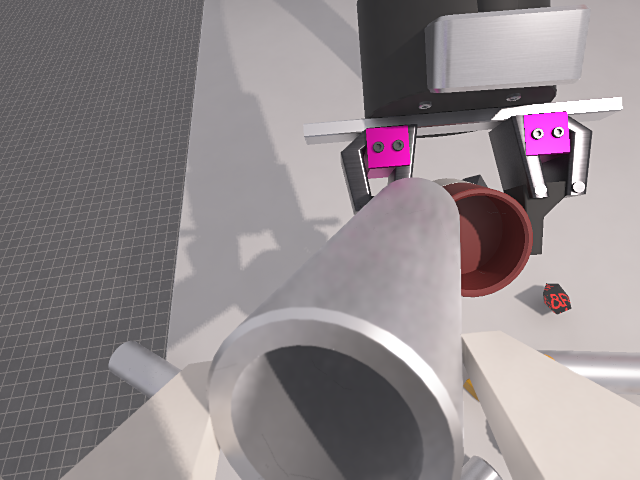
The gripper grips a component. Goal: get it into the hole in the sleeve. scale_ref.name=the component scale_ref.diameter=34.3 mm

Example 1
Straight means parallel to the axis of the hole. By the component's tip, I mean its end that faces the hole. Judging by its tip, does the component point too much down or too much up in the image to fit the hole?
up

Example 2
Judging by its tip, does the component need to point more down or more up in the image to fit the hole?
down

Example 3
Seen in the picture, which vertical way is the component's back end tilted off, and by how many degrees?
Down, 3°

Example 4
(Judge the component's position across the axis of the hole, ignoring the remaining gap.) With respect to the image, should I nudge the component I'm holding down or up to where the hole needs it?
down

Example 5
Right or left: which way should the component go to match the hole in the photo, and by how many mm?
Right, 27.6 mm

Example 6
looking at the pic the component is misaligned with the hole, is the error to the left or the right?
to the left

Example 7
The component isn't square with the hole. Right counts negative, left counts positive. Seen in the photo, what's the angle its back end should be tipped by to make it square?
-18°
